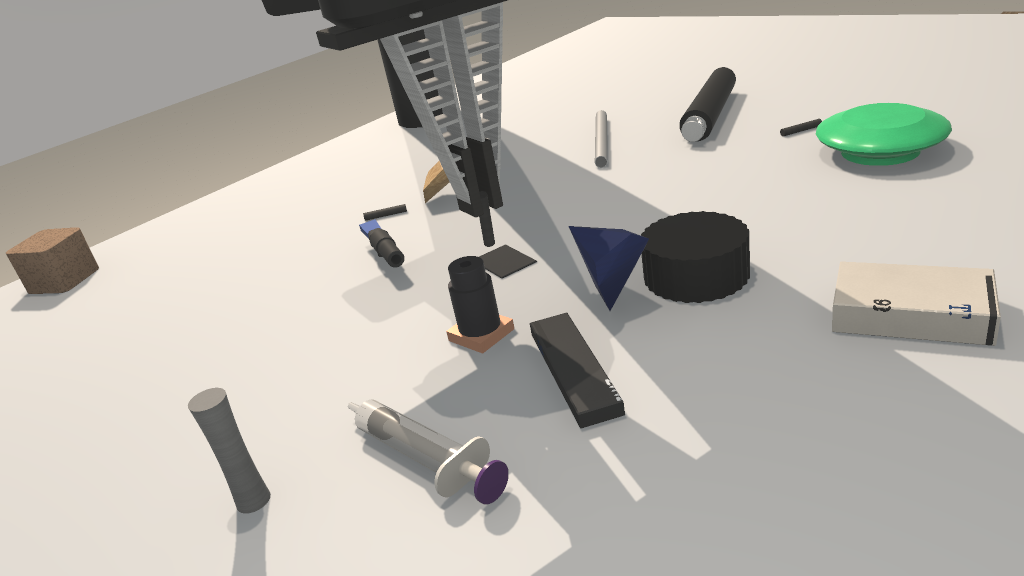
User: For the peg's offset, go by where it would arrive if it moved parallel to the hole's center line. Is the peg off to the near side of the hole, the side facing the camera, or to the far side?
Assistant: far
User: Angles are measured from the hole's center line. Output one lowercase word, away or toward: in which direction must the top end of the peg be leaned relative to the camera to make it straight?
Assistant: away
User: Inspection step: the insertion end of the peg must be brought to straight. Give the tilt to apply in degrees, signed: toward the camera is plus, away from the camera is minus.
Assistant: 16°
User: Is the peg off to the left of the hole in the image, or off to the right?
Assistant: It's off to the right.
